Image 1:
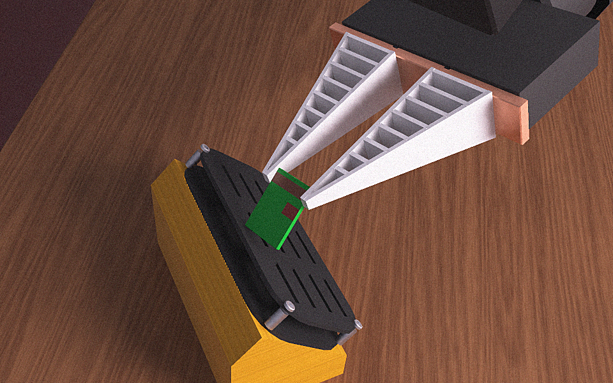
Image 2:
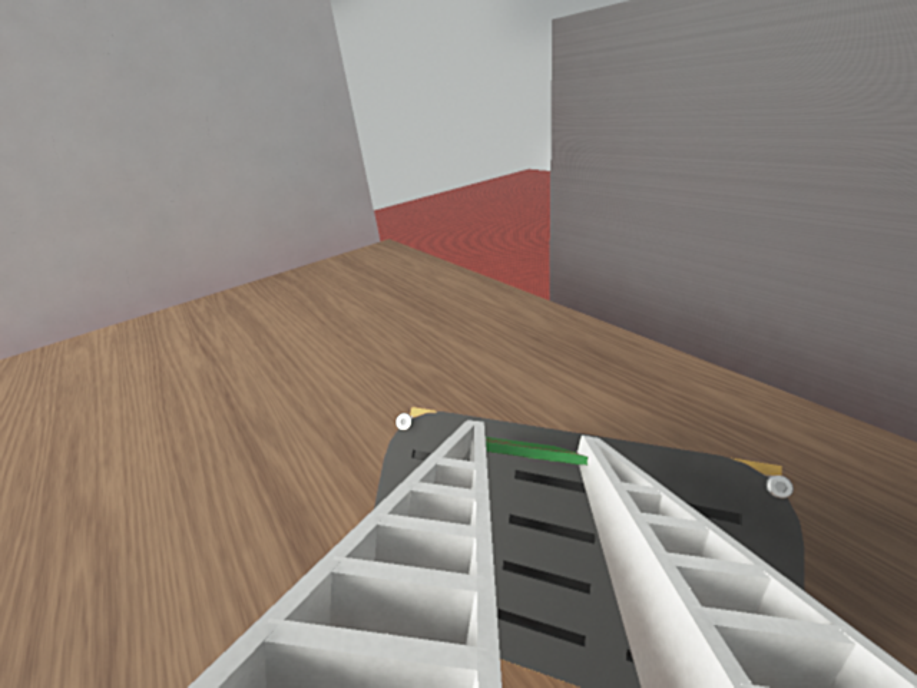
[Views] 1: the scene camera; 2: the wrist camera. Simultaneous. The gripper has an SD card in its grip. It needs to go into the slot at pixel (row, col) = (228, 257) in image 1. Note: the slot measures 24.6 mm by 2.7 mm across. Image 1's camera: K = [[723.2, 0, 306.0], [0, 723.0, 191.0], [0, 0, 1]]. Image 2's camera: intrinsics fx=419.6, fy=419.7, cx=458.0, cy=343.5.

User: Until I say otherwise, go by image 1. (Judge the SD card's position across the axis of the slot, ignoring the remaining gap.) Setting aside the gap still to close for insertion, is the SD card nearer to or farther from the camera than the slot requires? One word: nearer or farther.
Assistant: nearer

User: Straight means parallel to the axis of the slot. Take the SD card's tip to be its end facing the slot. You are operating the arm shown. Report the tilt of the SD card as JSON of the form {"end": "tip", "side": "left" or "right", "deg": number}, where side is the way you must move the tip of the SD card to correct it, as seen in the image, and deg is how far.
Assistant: {"end": "tip", "side": "left", "deg": 14}

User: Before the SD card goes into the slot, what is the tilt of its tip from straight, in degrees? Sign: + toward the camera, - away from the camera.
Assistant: +14°

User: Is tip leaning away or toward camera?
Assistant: toward
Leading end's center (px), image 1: (261, 237)
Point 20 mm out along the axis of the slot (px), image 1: (284, 200)
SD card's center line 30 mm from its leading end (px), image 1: (294, 182)
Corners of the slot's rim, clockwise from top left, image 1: (245, 210), (249, 211), (268, 247), (265, 246)
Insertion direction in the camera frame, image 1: [-0.68, 0.68, 0.28]
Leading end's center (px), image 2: (514, 444)
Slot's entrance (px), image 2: (555, 482)
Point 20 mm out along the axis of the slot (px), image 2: (548, 487)
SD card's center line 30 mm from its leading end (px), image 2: (534, 453)
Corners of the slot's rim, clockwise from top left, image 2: (515, 469), (600, 486), (599, 496), (514, 478)
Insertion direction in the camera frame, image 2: [0.31, 0.24, 0.92]
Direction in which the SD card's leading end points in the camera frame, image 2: [-0.02, 0.17, 0.99]
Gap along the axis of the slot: 4.1 mm
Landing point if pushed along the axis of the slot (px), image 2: (516, 444)
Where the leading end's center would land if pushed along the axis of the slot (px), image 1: (255, 243)
